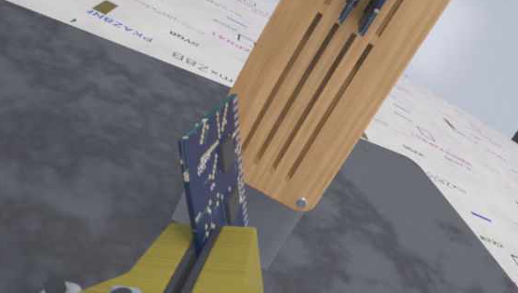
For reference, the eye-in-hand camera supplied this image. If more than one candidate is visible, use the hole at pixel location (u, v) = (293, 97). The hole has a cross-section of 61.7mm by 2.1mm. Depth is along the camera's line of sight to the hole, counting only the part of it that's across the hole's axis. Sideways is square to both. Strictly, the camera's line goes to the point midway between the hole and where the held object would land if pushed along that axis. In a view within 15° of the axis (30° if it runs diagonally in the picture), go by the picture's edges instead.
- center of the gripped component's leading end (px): (243, 199)
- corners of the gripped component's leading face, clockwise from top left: (231, 97), (237, 97), (255, 282), (250, 282)
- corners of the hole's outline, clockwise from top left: (334, 23), (339, 26), (257, 164), (253, 161)
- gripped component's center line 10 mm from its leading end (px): (234, 216)
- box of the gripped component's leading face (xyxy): [231, 97, 255, 282]
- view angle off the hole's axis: 17 degrees
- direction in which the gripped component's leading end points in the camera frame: [0.01, -0.34, 0.94]
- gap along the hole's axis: 44.3 mm
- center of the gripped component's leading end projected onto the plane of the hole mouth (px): (270, 144)
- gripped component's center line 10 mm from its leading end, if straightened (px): (234, 216)
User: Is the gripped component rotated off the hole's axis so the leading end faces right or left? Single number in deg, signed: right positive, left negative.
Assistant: 1
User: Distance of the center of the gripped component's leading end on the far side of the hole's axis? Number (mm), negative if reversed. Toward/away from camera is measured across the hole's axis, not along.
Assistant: 20.3
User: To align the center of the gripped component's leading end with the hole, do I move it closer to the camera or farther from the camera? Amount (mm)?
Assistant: 20.3 mm closer
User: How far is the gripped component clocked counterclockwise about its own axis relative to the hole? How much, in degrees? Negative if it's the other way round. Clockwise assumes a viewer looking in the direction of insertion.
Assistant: 31
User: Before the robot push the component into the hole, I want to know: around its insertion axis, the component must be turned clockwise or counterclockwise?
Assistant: Clockwise
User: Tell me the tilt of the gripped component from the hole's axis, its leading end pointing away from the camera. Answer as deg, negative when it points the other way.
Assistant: 0
